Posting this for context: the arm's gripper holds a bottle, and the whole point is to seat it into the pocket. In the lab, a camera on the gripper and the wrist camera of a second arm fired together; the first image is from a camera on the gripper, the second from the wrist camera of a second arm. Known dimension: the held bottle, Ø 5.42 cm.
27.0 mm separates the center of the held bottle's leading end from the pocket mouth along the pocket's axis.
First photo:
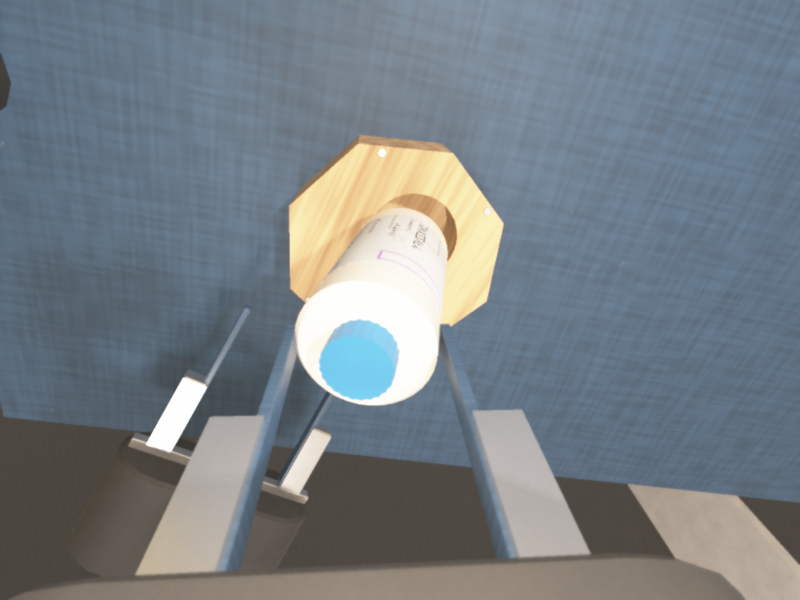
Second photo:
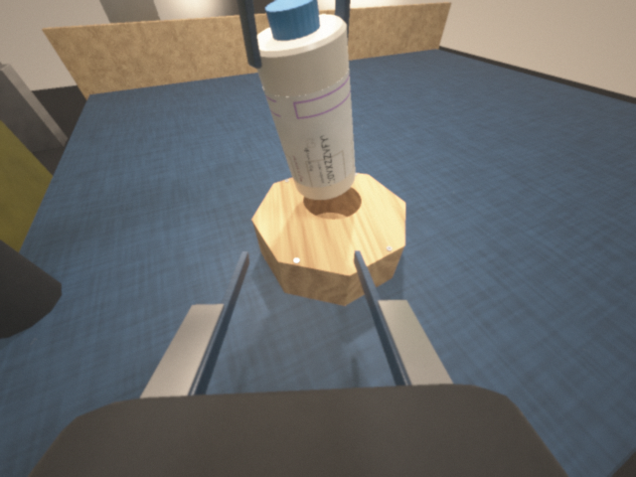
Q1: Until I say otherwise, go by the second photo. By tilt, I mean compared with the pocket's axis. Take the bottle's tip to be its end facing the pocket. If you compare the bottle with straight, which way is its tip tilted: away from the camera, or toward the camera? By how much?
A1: Away from the camera, 7 degrees

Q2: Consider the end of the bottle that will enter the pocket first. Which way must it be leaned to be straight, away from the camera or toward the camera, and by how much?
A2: Toward the camera, 7°

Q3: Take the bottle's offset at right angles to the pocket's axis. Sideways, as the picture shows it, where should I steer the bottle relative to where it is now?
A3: Further right

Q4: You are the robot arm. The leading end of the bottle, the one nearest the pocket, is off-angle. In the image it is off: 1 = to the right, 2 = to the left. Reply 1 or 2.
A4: 1

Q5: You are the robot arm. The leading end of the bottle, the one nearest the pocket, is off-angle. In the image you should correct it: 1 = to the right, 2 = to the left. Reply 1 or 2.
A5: 2

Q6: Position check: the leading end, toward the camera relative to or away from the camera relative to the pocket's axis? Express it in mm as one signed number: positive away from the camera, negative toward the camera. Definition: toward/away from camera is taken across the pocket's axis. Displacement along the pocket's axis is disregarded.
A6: -5.7

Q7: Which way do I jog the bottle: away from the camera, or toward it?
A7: away
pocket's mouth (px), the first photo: [413, 238]
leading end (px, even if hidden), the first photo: [401, 252]
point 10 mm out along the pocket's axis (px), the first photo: [414, 243]
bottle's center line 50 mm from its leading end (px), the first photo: [387, 288]
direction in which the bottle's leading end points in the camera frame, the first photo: [0.14, -0.45, 0.88]
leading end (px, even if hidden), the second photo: [324, 179]
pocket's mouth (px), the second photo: [332, 199]
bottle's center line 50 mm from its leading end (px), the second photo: [314, 126]
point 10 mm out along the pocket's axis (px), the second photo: [332, 191]
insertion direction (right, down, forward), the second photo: [0.01, 0.67, 0.74]
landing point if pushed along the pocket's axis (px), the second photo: [324, 202]
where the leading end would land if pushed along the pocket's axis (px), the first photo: [398, 238]

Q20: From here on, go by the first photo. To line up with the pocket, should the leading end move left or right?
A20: right

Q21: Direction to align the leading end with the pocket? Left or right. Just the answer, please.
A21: right
